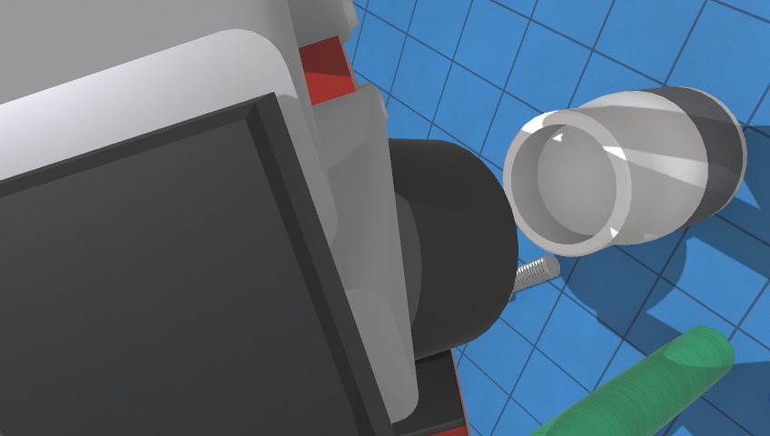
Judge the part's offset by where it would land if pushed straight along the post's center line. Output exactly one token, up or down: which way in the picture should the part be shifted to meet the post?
up
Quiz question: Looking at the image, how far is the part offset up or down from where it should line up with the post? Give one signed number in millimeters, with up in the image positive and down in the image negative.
-5.9 mm
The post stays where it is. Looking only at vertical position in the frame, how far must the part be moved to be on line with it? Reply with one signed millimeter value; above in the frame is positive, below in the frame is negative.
+5.9 mm
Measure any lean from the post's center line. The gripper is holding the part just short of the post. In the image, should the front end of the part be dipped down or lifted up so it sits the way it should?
up
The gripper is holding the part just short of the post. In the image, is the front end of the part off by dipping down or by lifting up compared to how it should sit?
down
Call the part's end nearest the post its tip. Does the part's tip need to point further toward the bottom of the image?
No
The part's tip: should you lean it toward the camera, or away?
toward
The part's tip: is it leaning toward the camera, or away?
away
